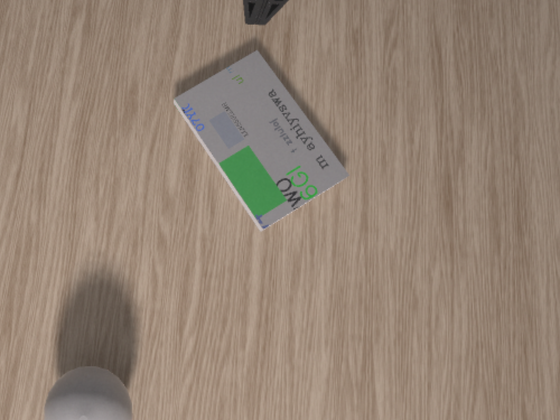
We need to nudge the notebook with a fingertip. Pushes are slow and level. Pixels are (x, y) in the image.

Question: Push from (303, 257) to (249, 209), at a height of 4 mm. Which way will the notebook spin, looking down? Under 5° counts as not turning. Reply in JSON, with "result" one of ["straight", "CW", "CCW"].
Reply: {"result": "CW"}
